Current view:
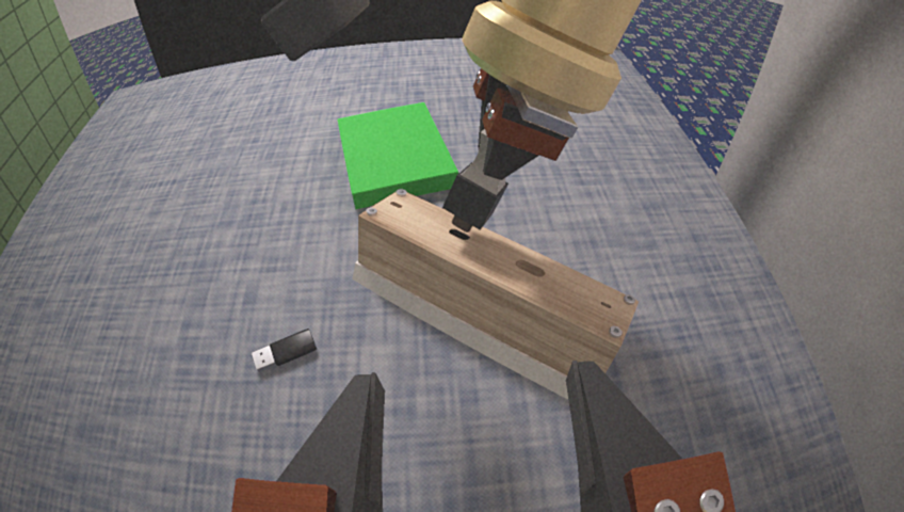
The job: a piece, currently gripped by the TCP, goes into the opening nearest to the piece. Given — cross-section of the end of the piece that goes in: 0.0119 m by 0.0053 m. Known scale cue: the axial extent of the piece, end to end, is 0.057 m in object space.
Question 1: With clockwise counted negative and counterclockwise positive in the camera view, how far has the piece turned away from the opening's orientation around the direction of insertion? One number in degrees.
+9°

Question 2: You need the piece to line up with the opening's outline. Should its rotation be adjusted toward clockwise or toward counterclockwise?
It should be adjusted toward clockwise.

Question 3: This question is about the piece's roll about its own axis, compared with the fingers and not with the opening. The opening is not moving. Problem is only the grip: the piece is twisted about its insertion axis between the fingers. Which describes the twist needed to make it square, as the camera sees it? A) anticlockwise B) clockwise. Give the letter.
A

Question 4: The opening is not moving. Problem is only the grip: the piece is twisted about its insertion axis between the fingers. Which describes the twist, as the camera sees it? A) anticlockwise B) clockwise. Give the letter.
B

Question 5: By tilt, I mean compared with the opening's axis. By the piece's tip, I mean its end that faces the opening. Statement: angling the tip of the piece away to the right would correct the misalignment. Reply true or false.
true

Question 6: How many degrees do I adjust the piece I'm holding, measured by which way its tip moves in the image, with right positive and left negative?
14°

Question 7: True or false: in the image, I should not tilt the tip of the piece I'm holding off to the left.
True
